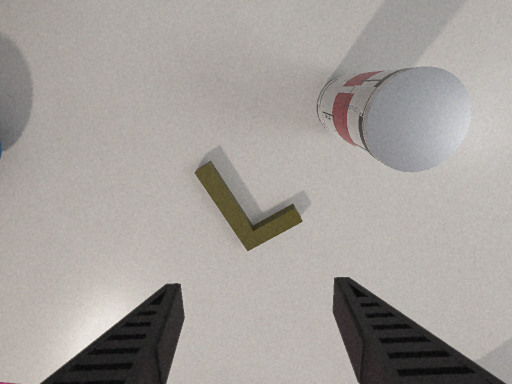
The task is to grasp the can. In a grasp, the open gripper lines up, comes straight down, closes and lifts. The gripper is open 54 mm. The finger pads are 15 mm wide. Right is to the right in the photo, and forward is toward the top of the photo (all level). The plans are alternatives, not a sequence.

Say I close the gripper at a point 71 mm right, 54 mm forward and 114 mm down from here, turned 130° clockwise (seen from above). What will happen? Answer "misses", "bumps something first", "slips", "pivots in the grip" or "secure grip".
bumps something first

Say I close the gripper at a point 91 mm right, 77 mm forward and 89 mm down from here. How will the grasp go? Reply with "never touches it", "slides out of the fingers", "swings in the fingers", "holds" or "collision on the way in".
collision on the way in

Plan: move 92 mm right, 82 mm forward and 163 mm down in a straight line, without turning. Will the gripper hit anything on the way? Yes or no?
Yes

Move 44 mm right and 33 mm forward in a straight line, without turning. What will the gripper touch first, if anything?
Nothing
